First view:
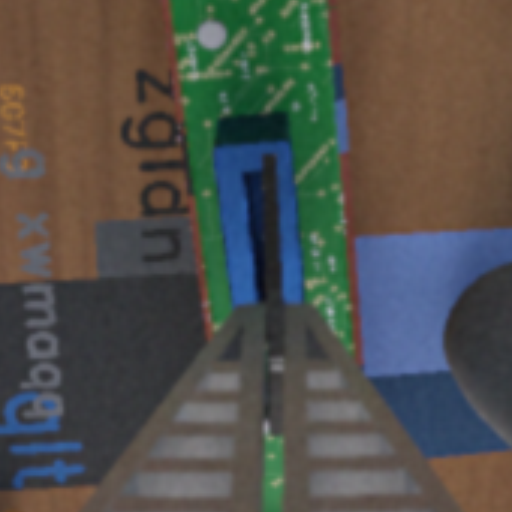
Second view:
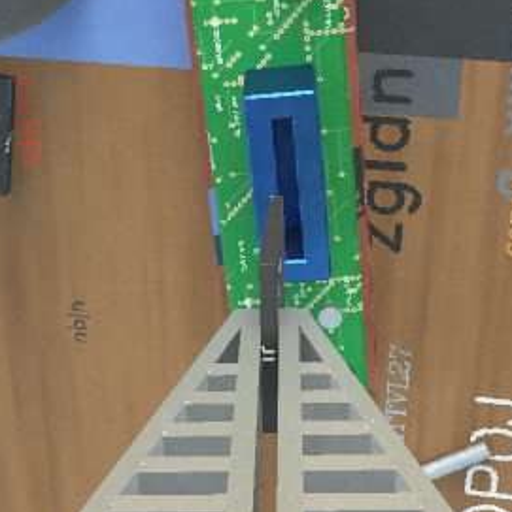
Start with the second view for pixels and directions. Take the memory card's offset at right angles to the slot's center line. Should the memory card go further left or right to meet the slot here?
right
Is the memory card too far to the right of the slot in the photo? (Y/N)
N
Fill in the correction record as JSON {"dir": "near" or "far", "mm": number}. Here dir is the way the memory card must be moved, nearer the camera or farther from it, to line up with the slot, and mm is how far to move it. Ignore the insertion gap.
{"dir": "near", "mm": 8.5}
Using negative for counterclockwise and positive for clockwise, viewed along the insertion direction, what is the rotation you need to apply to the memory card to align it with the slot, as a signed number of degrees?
-4°
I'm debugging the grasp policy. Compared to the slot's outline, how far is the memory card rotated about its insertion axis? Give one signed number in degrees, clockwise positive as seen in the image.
4°
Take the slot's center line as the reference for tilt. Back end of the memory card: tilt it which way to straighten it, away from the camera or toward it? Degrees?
Away from the camera, 8°
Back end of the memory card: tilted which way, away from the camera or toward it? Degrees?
Toward the camera, 8°
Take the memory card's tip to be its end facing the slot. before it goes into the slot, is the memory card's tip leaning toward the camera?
no
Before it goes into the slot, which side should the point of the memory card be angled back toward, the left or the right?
It should be angled back toward the left.
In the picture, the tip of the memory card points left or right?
right
